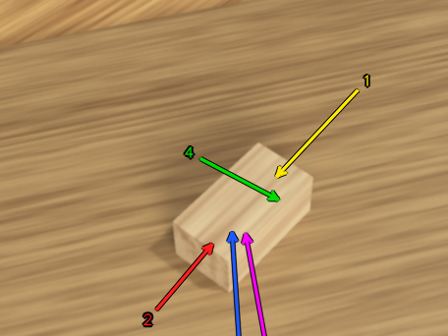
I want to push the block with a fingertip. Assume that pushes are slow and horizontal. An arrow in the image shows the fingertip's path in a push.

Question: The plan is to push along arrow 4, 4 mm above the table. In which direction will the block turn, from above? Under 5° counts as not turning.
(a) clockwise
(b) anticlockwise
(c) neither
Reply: a

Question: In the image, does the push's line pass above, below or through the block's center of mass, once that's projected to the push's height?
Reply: Above it

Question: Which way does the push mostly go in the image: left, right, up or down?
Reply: right

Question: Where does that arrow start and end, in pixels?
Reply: From [201, 159] to [277, 199]
